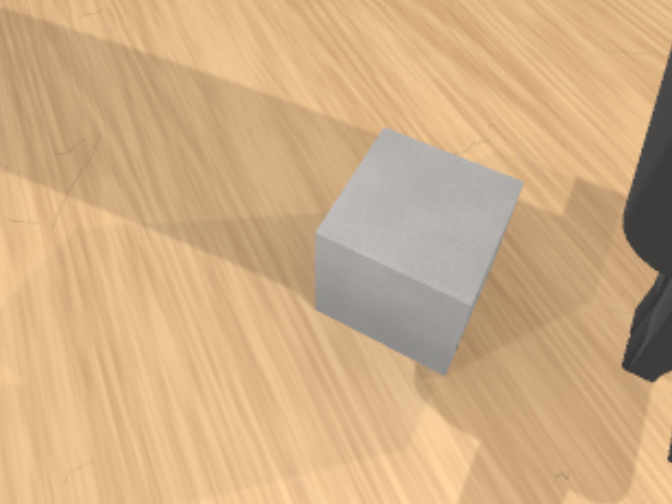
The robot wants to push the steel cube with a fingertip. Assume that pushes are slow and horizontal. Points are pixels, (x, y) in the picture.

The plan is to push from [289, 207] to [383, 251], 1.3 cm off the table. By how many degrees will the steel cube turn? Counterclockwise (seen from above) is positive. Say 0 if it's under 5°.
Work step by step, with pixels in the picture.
In the picture, it goes mostly right.
The center of mass is at [414, 249]. Projected to the push's height, it's at [411, 263].
The push's line passes through the center of mass.
Pushing right, through the center of mass, slides it with almost no turn.
Answer: 0
